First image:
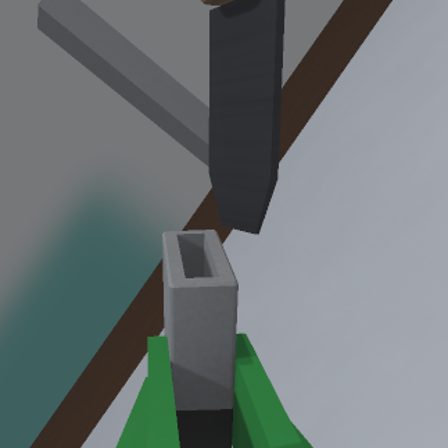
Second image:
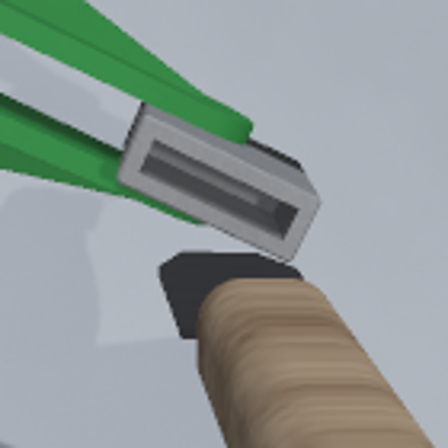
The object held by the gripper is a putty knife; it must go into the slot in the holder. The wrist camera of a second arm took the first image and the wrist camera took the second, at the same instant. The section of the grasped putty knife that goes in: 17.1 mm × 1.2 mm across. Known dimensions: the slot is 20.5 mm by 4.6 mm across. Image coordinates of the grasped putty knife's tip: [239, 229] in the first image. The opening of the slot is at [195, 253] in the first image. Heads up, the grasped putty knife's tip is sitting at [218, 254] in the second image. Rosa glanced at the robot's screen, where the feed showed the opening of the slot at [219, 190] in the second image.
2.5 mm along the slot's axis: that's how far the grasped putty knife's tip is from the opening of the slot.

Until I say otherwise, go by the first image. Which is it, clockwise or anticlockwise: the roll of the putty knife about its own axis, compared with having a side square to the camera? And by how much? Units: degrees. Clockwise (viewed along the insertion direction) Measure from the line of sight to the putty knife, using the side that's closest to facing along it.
anticlockwise, 32 degrees
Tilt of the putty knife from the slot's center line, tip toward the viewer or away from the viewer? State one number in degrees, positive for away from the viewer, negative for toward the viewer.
-7
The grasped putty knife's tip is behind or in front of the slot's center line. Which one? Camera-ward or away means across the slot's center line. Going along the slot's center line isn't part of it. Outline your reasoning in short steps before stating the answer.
Tip at [239, 229], slot at [195, 253]
Gap along the axis ≈ 2.5 mm
Pushed straight in, it lands at [238, 245]
Its miss has a component of 8.1 px away from the viewer
Scale that way ≈ 2.05 px/mm
Offset = 8.1 / 2.05 = 4.0 mm
So: behind
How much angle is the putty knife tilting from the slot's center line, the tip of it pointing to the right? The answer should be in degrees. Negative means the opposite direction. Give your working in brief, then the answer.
Tip at [239, 229]
30 mm back along its center line: [243, 9]
If it were straight, that would be at [248, 6]
The difference has a component of 3.7 px to the left
At about 7.6 px/mm, that's 3.7 / 7.6 = 0.5 mm
Its back end leans asin(0.5 / 30) = 1° that way, so its tip points to the right
So: 1
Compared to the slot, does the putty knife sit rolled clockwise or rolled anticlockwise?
anticlockwise
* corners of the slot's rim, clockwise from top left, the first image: [176, 234], [204, 233], [219, 277], [185, 278]
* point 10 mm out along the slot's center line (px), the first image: [196, 186]
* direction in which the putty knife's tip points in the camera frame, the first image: [0.04, 0.94, 0.33]
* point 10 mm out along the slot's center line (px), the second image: [222, 205]
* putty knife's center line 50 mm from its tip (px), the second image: [294, 396]
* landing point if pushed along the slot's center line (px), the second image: [217, 250]
